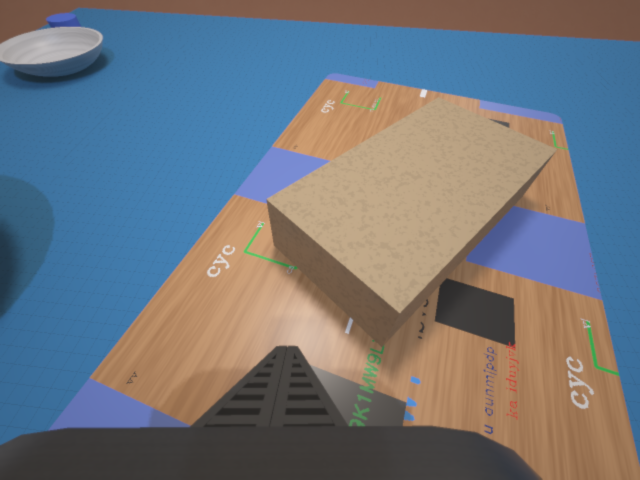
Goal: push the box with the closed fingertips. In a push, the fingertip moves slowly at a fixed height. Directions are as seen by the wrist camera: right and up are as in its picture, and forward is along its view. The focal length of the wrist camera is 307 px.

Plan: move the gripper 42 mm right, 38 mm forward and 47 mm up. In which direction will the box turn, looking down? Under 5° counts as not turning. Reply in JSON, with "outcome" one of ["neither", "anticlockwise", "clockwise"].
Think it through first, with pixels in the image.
The push goes from (287, 367) to (377, 244).
In the image, it goes mostly up.
The center of mass is at (415, 197). Projected to the push's height, it's at (422, 178).
The push's line passes through the center of mass.
Pushing up, through the center of mass, slides it with almost no turn.
Answer: {"outcome": "neither"}

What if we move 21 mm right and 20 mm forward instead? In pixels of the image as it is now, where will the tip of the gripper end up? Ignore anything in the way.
(339, 349)

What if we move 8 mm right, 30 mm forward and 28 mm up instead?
(310, 283)

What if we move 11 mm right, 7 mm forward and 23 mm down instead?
(315, 415)

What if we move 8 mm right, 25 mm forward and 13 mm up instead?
(310, 317)
